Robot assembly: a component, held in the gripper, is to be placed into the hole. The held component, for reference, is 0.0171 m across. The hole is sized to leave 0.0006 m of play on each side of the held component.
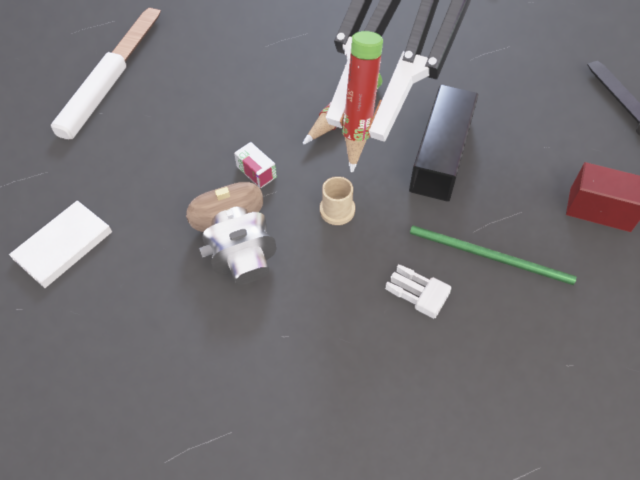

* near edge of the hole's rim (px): [337, 199]

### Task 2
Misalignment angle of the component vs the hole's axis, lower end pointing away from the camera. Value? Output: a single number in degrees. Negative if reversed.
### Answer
-13.9

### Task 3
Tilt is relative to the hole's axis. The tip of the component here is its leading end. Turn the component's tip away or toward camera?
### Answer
away
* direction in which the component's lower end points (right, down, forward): [-0.06, 0.72, 0.69]
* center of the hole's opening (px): [337, 188]
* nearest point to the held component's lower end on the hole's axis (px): [338, 166]
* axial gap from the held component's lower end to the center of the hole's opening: 23 mm
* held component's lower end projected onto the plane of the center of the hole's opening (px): [350, 192]
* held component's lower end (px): [351, 171]

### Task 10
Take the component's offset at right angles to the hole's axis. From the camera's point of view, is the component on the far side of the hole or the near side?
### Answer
The near side

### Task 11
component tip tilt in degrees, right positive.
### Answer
-3.5
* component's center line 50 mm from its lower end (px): [360, 102]
